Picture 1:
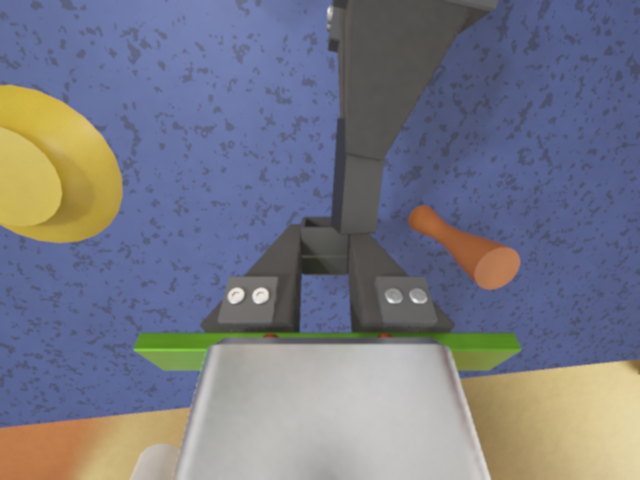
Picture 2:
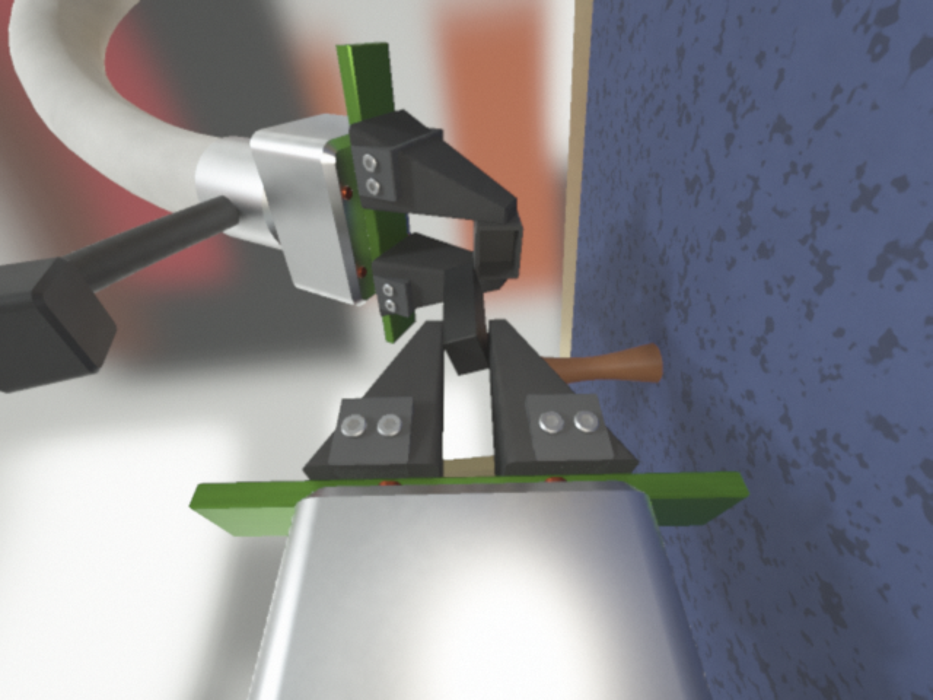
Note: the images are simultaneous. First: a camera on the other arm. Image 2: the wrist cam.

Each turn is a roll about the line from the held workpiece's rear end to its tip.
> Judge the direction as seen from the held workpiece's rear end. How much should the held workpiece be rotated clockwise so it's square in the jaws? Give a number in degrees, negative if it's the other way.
18
